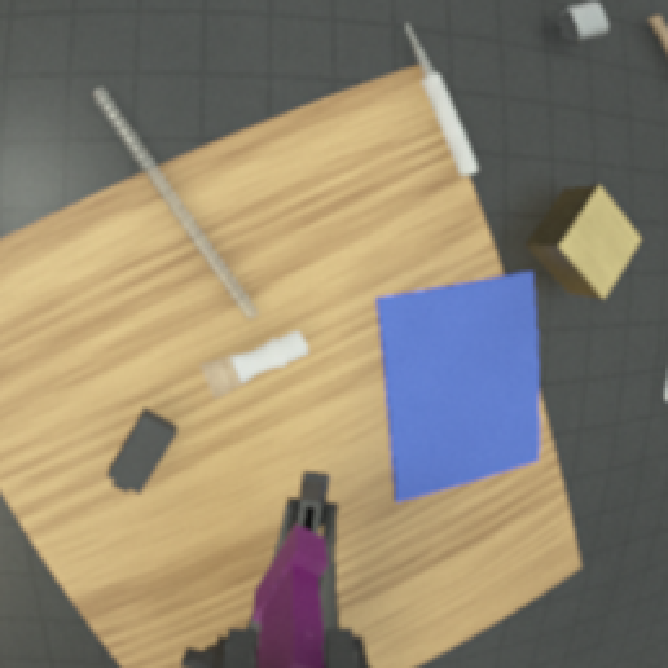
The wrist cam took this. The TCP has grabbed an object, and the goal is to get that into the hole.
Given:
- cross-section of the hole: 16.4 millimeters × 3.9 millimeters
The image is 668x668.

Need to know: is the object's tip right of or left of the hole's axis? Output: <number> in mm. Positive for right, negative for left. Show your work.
Leading end at (288, 541), hole at (307, 525)
Gap along the axis ≈ 18.6 mm
Pushed straight in, it lands at (295, 515)
Its miss has a component of 14.6 px left
Scale that way ≈ 2.79 px/mm
Offset = 14.6 / 2.79 = 5.2 mm
So: -5.2

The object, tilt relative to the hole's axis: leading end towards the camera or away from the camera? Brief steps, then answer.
If it were straight, the object would be seen about 32° from end-on
It's seen about 26° from end-on
Its tail end leans 32 - 26 = 6° towards the camera, so its leading end points away from the camera
So: Away

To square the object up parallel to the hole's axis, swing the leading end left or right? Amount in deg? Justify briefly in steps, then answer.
Leading end at (288, 541)
50 mm back along its center line: (289, 625)
If it were straight, that would be at (264, 636)
The difference has a component of 21.6 px right
At about 3.96 px/mm, that's 21.6 / 3.96 = 5.5 mm
Its tail end leans asin(5.5 / 50) = 6° that way, so its leading end points left
So: Right, 6°

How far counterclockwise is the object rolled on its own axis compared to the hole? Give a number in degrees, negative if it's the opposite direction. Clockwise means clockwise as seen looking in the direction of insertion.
-22

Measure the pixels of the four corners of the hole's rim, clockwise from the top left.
(305, 505), (315, 506), (310, 544), (300, 543)

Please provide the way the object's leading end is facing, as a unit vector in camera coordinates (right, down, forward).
[0.01, -0.01, 1.00]
